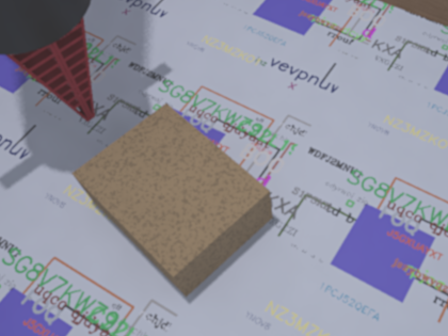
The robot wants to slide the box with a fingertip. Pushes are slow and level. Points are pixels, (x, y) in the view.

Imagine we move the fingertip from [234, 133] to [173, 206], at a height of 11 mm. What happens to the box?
It slides along with almost no turn.
